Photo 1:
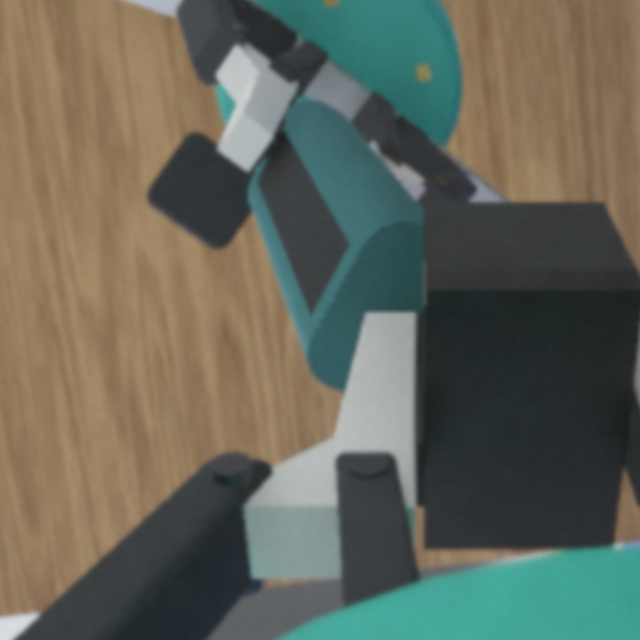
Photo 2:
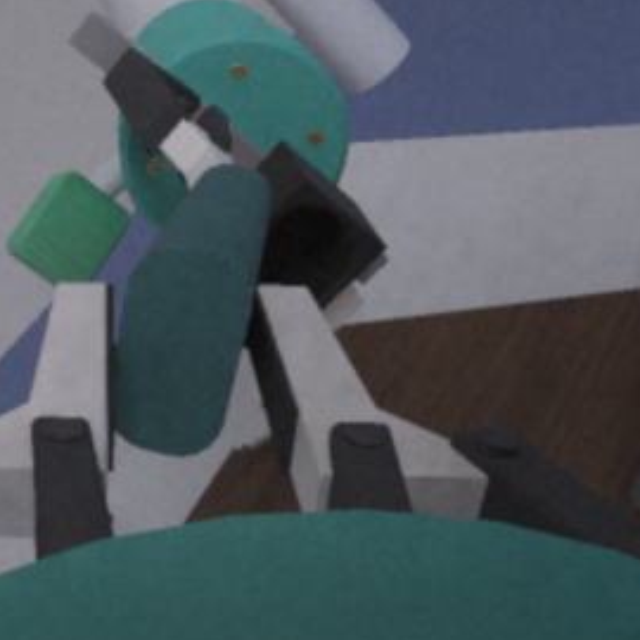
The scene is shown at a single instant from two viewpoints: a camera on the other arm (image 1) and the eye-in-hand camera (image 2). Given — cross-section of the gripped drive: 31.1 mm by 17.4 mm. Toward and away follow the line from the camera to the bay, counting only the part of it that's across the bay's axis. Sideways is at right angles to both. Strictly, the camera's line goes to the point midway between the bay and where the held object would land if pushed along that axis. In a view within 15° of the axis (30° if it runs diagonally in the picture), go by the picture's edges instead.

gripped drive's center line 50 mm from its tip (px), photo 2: [201, 291]
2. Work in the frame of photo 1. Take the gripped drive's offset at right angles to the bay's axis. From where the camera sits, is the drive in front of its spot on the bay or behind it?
in front
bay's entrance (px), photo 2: [285, 276]
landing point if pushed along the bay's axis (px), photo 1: [382, 322]
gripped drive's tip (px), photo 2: [224, 233]
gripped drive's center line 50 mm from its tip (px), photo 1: [326, 212]
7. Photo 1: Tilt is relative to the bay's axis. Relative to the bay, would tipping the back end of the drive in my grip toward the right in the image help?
Yes
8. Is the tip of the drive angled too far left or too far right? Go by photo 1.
Too far right
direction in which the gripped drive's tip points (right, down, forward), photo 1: [0.27, 0.46, -0.84]
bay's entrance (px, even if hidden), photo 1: [507, 323]
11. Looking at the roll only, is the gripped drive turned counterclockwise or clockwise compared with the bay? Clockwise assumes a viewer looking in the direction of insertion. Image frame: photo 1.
counterclockwise
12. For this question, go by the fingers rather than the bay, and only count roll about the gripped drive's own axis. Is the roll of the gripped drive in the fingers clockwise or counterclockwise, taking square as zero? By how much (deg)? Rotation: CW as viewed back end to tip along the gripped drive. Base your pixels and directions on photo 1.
clockwise, 9°
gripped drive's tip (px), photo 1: [383, 312]
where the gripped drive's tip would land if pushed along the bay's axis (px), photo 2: [222, 227]
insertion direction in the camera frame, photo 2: [0.02, -0.47, 0.88]
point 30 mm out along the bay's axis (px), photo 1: [495, 252]
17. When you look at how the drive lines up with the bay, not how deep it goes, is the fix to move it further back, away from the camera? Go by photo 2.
Yes
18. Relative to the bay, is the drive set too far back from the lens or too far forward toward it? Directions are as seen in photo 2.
Too far forward toward the lens, 17 mm.
